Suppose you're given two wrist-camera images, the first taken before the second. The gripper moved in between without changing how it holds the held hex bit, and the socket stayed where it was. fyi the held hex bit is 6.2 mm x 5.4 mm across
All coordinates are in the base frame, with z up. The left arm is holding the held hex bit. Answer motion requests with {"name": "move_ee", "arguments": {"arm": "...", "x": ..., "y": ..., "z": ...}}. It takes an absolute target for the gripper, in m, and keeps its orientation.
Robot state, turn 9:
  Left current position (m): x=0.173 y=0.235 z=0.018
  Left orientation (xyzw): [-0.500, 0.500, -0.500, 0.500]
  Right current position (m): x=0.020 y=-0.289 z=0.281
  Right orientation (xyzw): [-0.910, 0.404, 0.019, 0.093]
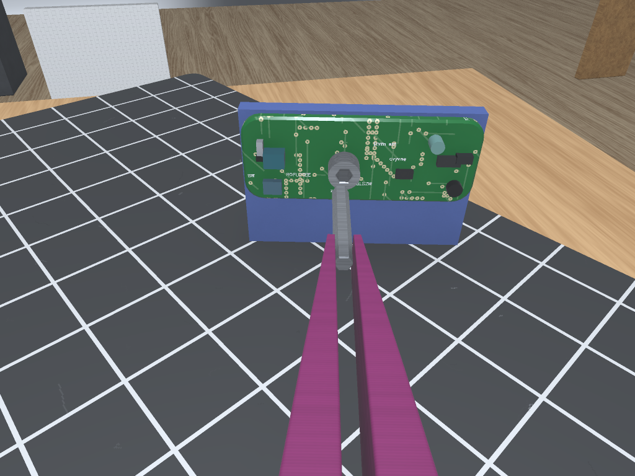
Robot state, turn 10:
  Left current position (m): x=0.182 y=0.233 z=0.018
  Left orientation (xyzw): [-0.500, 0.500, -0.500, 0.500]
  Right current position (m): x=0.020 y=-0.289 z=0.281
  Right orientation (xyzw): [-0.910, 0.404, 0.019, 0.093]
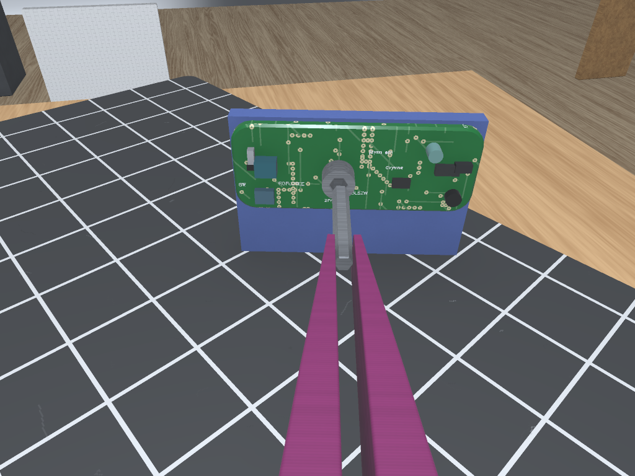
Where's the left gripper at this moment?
x=0.182 y=0.233 z=0.018

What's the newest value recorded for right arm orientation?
[-0.910, 0.404, 0.019, 0.093]
